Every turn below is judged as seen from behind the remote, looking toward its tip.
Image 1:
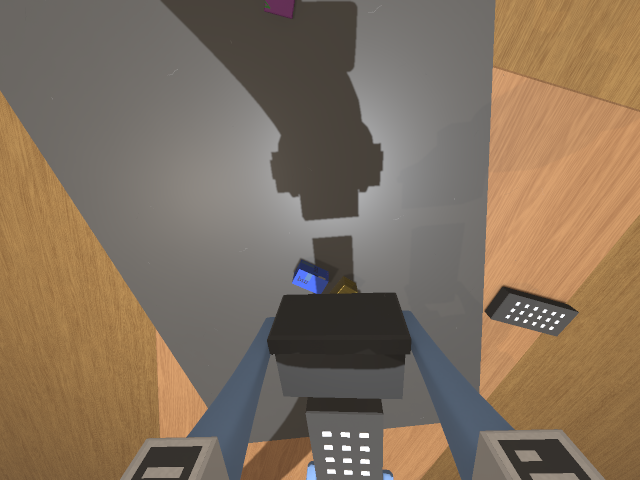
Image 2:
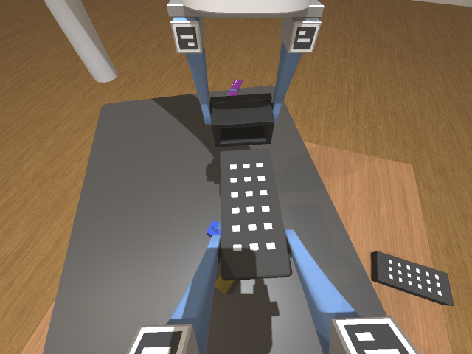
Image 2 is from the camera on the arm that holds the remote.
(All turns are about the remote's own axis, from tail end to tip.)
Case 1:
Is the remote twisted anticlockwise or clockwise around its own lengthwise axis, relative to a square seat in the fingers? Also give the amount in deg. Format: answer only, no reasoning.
3° clockwise
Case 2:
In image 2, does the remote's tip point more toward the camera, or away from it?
Away
